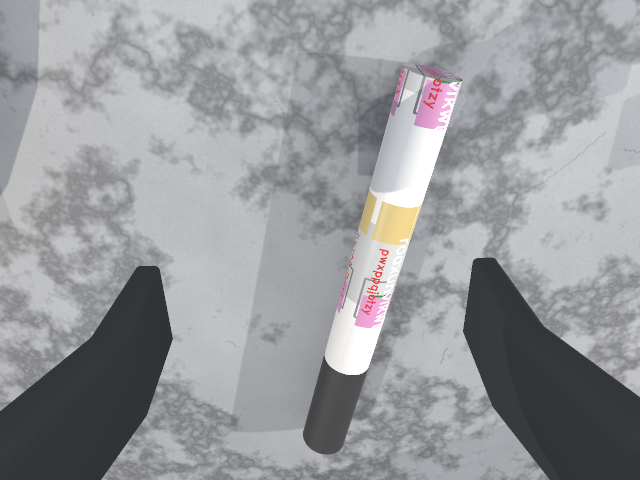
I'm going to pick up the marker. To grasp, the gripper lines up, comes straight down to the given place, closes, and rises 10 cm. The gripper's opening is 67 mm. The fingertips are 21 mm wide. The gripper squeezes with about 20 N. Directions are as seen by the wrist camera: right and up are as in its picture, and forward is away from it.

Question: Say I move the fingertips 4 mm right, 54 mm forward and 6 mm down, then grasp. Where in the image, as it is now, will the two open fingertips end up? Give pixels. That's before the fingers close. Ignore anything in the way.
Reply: (227, 302) and (436, 297)

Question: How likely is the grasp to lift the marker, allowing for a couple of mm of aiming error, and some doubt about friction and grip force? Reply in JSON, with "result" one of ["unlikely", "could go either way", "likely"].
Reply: {"result": "could go either way"}

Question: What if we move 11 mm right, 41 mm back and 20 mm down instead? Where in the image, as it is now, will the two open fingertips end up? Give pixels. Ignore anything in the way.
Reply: (164, 471) and (616, 459)

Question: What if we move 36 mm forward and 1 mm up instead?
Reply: (201, 285) and (434, 279)

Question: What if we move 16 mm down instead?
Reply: (166, 378) and (467, 371)

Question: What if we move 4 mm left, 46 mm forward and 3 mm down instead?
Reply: (195, 298) and (414, 292)
